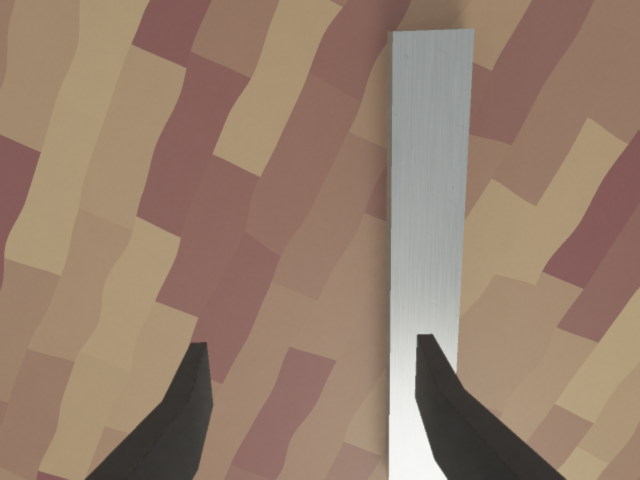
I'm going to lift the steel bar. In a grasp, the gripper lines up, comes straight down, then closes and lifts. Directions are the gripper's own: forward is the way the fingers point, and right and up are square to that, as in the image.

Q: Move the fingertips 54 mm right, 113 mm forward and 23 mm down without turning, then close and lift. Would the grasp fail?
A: No.

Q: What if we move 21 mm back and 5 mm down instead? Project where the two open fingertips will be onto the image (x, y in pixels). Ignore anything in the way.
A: [200, 434] and [429, 425]

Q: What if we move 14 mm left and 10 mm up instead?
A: [157, 346] and [367, 338]

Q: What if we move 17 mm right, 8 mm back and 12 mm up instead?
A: [264, 348] and [484, 340]

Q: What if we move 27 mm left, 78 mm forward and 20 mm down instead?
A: [178, 316] and [318, 311]

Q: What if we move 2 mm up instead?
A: [209, 369] and [415, 361]

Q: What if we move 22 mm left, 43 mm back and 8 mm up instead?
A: [77, 457] and [353, 446]

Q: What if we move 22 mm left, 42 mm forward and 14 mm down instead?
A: [169, 346] and [333, 340]

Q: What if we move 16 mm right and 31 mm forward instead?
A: [272, 321] and [446, 315]
